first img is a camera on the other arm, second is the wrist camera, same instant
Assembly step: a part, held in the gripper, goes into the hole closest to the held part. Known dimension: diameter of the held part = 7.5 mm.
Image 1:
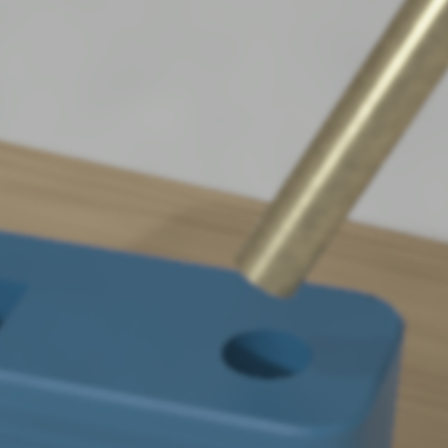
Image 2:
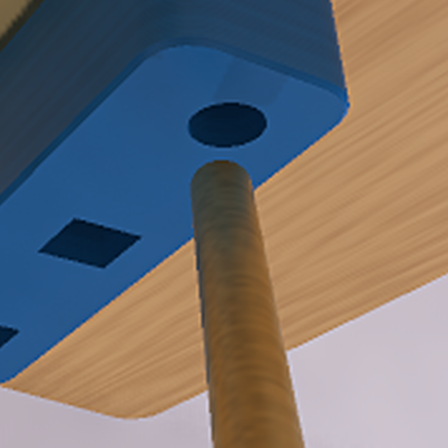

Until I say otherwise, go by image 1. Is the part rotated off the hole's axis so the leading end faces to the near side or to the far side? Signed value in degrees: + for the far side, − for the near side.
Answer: -12.0
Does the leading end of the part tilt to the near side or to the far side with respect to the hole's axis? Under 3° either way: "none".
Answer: near side
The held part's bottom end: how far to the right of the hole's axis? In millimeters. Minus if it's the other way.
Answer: -0.8
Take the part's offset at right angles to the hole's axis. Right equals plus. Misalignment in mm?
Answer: -0.8 mm
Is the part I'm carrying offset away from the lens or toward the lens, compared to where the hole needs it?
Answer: It's offset away from the lens.
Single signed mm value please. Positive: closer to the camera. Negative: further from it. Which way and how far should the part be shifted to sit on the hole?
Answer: 1.2
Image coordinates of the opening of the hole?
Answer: [266, 354]
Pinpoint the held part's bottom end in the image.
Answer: [263, 277]
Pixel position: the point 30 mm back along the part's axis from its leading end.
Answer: [430, 28]
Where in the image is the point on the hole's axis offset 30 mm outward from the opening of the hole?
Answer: [281, 93]
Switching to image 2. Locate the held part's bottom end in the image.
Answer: [221, 188]
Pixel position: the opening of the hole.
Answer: [227, 125]
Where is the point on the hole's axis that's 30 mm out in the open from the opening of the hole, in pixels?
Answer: [248, 356]
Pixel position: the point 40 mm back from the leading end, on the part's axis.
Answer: [251, 397]
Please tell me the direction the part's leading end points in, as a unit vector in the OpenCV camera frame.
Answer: [0.00, -0.30, 0.96]
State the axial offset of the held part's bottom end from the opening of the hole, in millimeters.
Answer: 8.8 mm
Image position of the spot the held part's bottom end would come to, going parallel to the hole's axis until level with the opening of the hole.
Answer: [215, 127]
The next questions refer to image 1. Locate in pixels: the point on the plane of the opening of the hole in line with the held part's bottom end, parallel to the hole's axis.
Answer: [259, 347]
